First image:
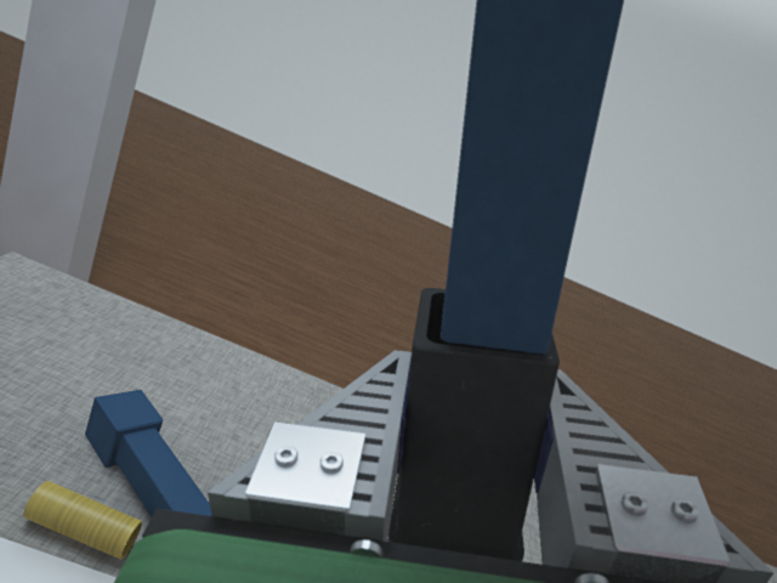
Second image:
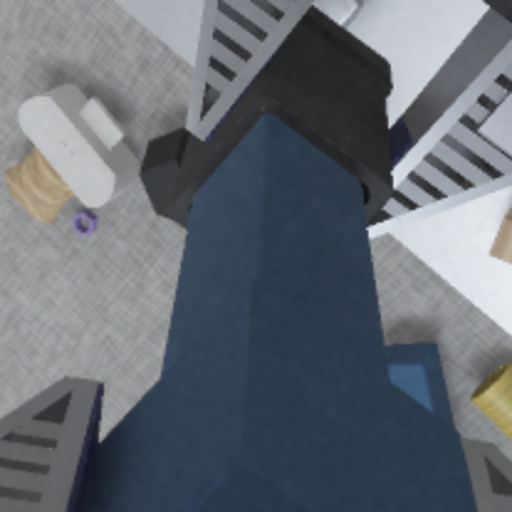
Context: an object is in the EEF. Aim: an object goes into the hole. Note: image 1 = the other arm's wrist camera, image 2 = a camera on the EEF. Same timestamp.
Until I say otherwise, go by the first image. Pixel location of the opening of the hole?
(484, 320)

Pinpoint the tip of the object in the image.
(493, 322)

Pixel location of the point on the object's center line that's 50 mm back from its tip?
(532, 71)

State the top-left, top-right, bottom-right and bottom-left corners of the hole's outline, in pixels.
(432, 291), (534, 302), (546, 356), (425, 342)

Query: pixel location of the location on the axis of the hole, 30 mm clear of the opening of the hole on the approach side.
(504, 183)

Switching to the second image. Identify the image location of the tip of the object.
(275, 191)

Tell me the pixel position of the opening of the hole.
(277, 202)

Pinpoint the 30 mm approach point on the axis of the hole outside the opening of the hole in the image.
(267, 287)

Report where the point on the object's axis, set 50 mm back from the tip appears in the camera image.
(272, 333)

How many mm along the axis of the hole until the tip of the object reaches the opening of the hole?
1 mm

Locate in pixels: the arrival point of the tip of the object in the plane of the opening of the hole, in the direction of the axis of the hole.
(275, 189)

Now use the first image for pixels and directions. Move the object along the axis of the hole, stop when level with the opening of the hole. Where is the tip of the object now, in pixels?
(492, 325)

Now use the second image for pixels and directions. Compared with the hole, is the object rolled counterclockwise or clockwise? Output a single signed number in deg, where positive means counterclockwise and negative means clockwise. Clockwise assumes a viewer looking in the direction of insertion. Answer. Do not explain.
-2

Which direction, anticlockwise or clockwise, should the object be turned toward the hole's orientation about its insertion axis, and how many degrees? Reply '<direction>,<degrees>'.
anticlockwise,2

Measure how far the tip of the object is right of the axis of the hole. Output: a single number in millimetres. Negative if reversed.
-1

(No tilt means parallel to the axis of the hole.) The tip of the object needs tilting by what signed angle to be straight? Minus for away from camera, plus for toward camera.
+3°

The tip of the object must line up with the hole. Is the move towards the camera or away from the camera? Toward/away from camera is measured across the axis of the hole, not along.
away

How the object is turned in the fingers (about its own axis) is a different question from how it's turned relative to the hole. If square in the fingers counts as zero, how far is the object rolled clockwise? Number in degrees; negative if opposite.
+31

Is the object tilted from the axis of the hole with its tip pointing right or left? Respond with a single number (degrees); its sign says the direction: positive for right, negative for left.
-2

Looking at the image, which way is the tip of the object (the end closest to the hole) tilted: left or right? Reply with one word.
left
